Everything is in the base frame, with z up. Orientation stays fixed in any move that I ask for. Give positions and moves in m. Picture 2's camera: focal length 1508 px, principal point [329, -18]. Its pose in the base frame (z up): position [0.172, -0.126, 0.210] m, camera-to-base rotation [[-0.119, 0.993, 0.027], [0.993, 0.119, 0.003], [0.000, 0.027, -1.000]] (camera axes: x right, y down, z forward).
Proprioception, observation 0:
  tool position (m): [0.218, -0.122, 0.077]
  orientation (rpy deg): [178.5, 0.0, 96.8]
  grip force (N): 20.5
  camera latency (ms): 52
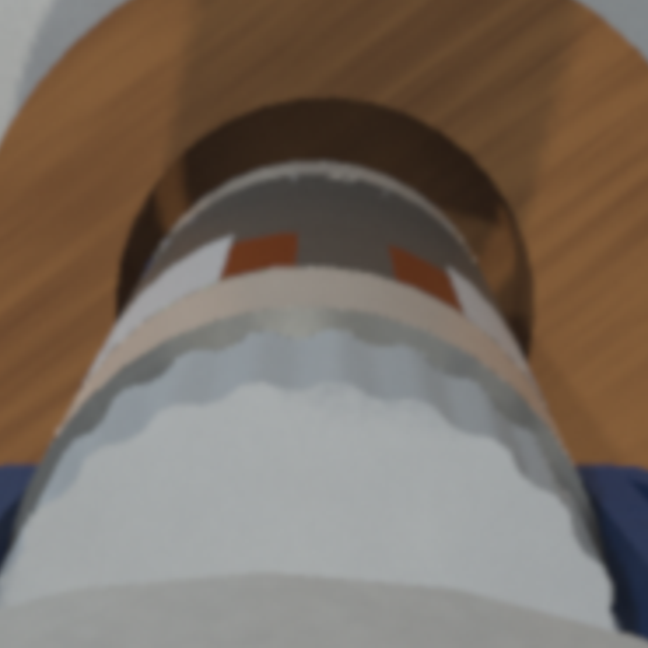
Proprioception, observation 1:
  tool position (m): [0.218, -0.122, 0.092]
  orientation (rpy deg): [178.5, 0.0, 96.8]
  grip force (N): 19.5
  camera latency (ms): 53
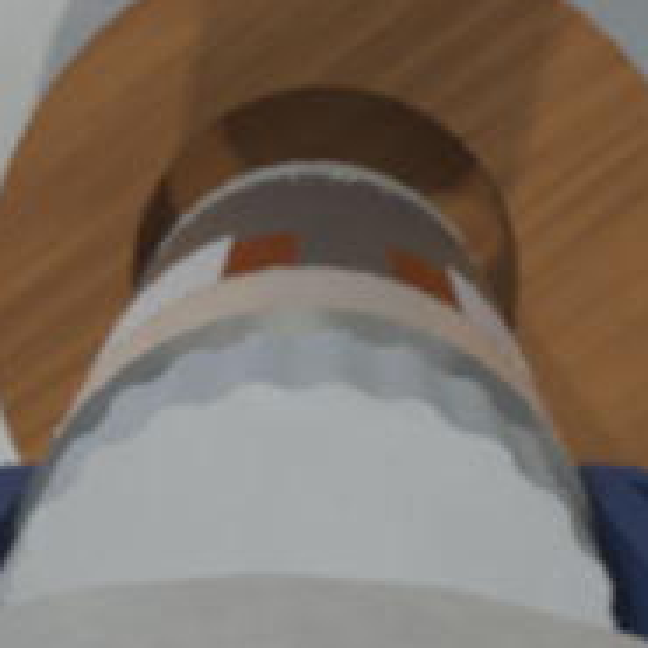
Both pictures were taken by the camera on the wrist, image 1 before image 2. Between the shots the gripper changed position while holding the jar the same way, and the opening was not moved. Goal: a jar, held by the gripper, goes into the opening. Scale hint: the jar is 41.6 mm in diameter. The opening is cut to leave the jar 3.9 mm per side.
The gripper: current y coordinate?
-0.122
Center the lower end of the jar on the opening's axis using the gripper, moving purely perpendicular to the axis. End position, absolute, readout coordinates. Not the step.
[0.215, -0.121, 0.092]
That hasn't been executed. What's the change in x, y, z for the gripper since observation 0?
[0.000, 0.000, 0.015]
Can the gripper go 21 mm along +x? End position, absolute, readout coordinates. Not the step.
[0.239, -0.122, 0.092]
